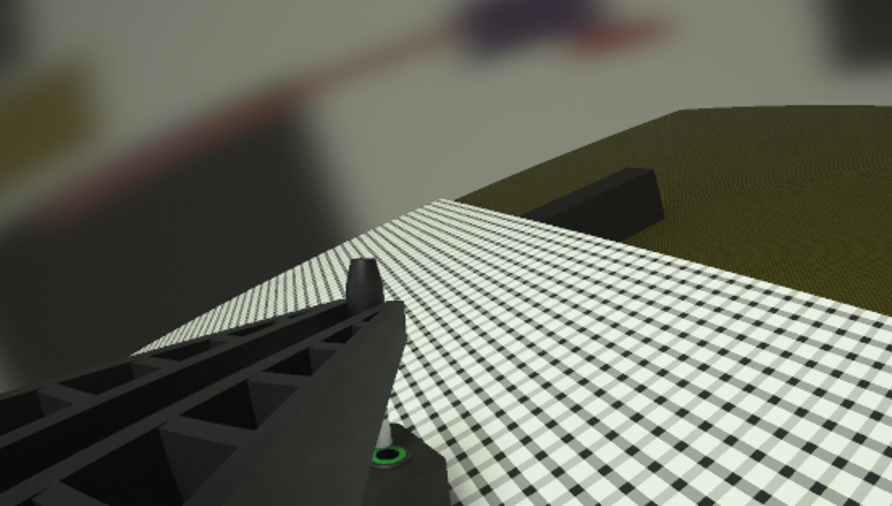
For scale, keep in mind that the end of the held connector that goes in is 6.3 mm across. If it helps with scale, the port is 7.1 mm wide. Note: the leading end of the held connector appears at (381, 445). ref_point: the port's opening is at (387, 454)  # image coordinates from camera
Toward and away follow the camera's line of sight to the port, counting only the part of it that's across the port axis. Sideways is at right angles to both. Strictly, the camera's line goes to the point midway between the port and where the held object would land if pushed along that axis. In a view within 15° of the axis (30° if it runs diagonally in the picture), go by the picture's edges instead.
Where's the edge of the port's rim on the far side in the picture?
(386, 449)

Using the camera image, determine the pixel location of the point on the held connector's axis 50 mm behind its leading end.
(363, 267)

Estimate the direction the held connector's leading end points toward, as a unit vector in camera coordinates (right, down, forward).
[0.01, 0.99, 0.11]

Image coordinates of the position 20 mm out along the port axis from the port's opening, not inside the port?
(379, 390)

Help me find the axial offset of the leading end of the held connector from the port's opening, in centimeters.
0.44 cm

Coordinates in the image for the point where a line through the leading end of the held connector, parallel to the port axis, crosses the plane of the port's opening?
(383, 459)
